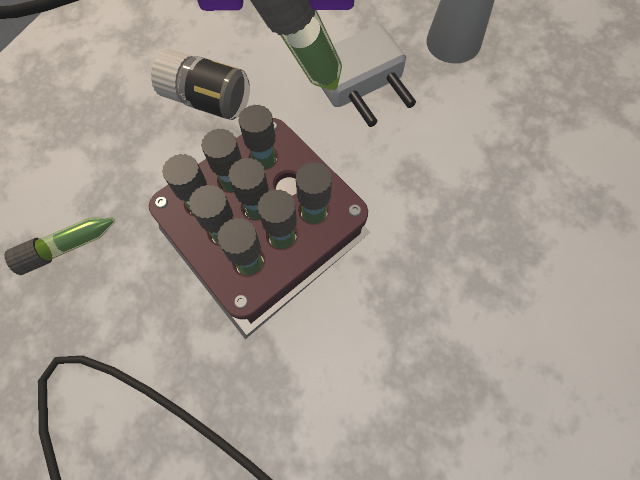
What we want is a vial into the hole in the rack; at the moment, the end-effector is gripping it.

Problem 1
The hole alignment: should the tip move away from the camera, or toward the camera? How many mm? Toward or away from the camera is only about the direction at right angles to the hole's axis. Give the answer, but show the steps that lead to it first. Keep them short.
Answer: Tip at [333, 86], hole at [288, 183]
Gap along the axis ≈ 47.6 mm
Pushed straight in, it lands at [328, 176]
Its miss has a component of 5.3 px away from the camera
Scale that way ≈ 2.34 px/mm
Offset = 5.3 / 2.34 = 2.3 mm
Final answer: Toward, 2.3 mm
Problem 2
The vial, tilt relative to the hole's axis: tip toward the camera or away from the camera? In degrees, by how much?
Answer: Away, 10 degrees
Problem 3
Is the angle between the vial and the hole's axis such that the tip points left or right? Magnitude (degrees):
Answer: Right, 20 degrees
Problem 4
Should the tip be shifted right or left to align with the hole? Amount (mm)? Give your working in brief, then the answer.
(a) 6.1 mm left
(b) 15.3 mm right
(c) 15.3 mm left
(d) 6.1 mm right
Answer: Tip at [333, 86], hole at [288, 183]
Gap along the axis ≈ 47.6 mm
Pushed straight in, it lands at [328, 176]
Its miss has a component of 40.9 px right
Scale that way ≈ 2.67 px/mm
Offset = 40.9 / 2.67 = 15.3 mm
Final answer: c
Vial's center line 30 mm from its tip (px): [291, 10]
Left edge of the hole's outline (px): [274, 183]
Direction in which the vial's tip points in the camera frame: [0.34, 0.18, 0.92]
